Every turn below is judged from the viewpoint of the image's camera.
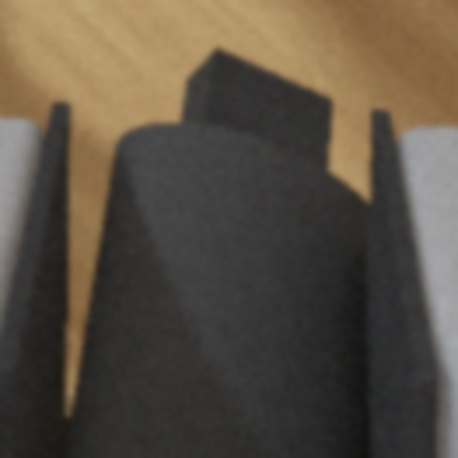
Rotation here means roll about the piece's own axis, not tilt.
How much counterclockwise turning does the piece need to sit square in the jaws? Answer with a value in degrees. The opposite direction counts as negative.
29
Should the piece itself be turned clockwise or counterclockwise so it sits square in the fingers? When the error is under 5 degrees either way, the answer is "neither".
Counterclockwise
